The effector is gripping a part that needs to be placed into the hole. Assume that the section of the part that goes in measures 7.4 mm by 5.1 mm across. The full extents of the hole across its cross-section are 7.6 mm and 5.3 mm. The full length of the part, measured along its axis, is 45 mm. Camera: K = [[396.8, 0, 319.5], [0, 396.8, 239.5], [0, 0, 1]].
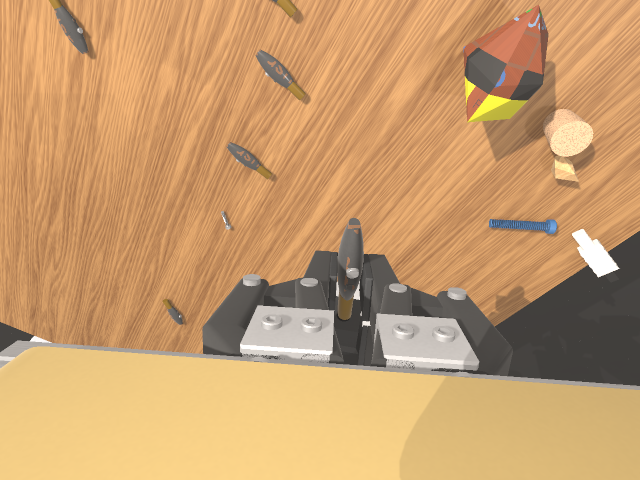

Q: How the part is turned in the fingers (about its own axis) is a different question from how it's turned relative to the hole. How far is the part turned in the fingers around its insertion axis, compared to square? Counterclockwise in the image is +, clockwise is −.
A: 6°
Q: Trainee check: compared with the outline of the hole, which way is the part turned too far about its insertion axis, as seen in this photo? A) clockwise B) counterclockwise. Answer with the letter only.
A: B
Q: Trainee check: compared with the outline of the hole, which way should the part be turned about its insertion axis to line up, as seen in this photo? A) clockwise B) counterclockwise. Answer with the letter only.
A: A
